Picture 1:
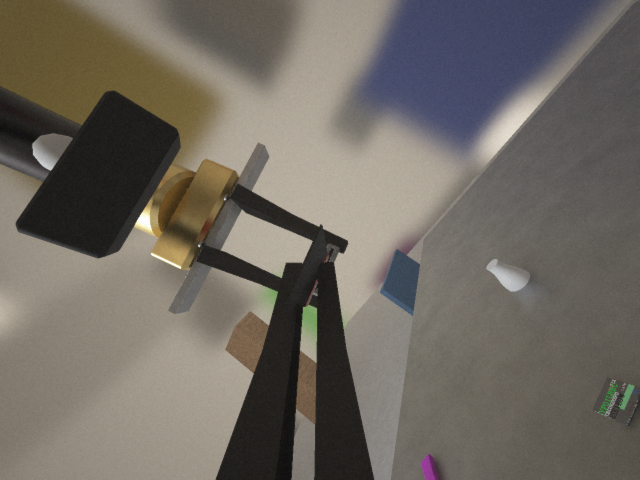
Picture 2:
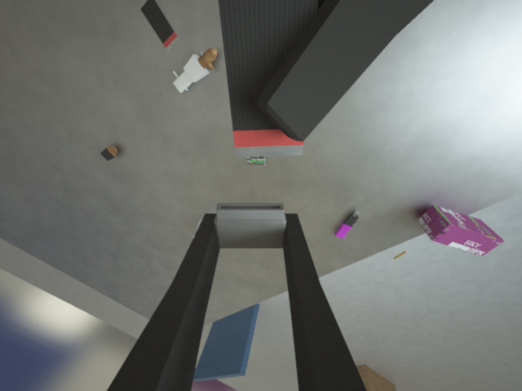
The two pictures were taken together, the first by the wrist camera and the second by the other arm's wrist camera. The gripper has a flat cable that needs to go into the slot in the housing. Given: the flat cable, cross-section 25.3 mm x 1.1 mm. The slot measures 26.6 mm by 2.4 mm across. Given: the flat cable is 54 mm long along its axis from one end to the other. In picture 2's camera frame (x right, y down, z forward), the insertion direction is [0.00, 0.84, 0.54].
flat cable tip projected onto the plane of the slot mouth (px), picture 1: (318, 281)
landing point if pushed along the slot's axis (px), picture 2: (267, 205)

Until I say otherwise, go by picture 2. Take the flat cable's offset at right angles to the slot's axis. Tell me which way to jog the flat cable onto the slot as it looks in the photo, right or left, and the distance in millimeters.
Left, 8.0 millimeters

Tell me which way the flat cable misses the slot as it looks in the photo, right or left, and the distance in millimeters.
Right, 8.0 millimeters

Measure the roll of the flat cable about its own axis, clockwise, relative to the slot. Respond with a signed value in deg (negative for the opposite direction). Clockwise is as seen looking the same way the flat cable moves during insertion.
-1
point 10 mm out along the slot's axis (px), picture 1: (323, 267)
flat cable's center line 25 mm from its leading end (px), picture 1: (312, 276)
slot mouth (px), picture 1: (323, 268)
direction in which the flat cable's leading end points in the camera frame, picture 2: [0.03, 0.81, 0.59]

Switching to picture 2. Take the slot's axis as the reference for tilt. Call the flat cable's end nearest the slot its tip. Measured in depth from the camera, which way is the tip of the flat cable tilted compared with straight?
Away from the camera
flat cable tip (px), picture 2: (269, 155)
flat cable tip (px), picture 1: (317, 280)

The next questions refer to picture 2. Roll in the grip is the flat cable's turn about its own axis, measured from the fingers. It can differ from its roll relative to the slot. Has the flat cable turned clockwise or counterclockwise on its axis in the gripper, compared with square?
clockwise
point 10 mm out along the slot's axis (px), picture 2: (249, 187)
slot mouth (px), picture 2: (250, 206)
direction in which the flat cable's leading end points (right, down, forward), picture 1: [0.06, 0.23, 0.97]

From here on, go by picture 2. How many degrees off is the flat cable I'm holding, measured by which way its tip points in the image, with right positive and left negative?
2°

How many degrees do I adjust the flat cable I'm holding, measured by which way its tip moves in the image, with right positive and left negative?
-2°
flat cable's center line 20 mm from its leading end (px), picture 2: (268, 98)
